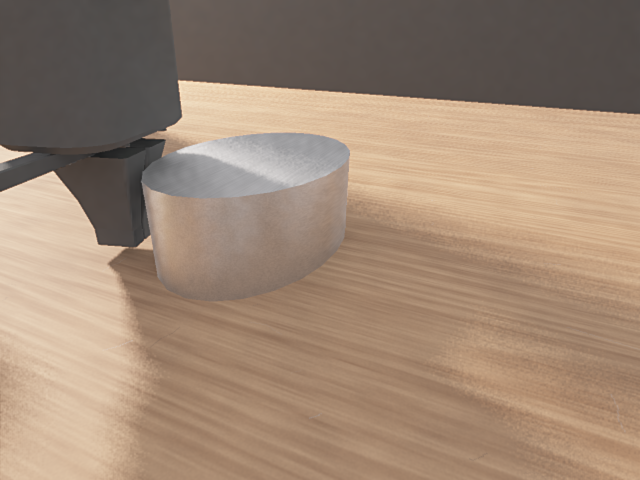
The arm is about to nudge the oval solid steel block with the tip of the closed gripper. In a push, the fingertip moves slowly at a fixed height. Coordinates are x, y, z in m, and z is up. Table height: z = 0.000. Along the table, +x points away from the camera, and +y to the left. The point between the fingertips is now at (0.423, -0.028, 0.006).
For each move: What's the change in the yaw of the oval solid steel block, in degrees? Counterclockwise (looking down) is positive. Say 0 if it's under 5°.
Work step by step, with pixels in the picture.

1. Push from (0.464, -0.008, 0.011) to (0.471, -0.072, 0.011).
Center of mass: (260, 197)
Path: (120, 199) to (233, 198)
Looking along the push, its line passes 0.030 m left of the center of mass.
Pushing on the left turns it clockwise.
Answer: -16
